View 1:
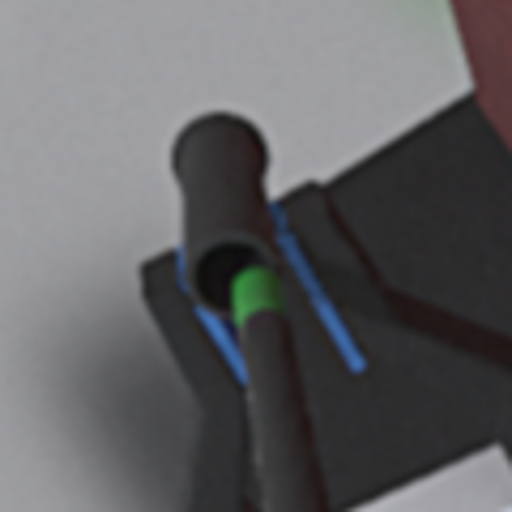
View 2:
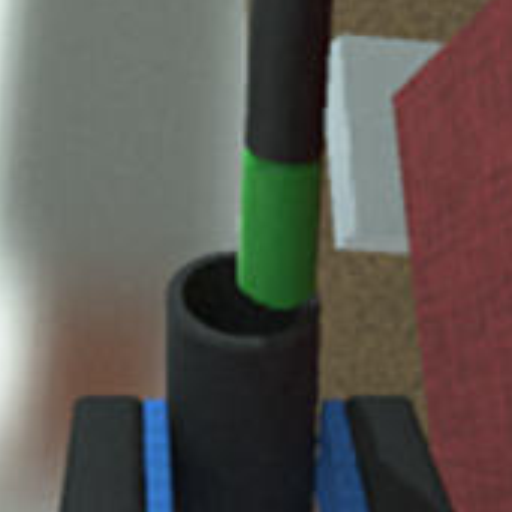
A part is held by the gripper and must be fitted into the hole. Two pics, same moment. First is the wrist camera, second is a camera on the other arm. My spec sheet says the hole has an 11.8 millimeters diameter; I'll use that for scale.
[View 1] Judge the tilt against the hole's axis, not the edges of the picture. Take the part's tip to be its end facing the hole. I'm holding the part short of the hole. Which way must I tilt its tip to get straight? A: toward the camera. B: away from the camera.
A

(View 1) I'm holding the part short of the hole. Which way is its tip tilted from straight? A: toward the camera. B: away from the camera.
B

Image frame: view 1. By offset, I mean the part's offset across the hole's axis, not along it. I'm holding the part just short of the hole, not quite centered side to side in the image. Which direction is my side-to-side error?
Rightward.

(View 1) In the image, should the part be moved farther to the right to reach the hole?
No

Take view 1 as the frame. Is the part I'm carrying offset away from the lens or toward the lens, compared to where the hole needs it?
It's offset away from the lens.
